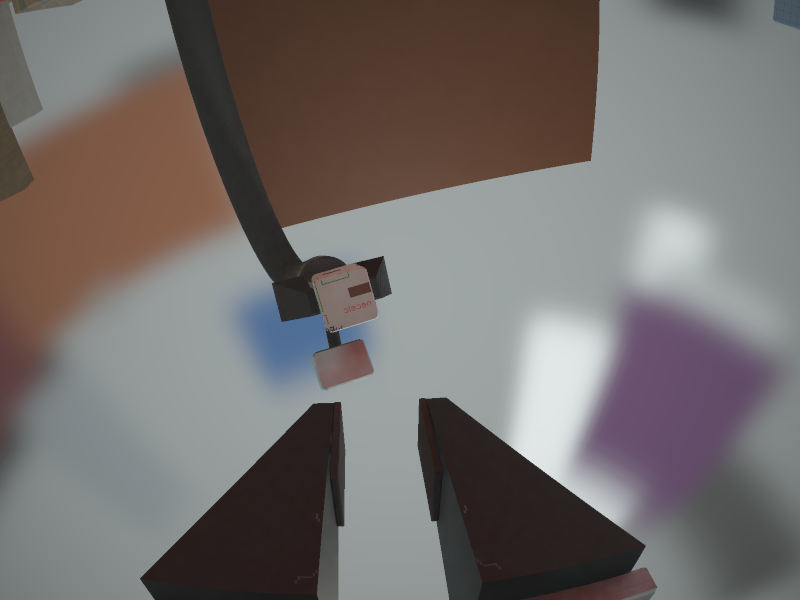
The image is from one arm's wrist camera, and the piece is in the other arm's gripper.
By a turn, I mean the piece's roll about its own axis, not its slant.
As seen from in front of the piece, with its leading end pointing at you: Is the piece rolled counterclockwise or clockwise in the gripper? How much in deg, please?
Counterclockwise, 3°

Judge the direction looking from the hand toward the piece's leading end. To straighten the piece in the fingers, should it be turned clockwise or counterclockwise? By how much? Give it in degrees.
Counterclockwise, 3°
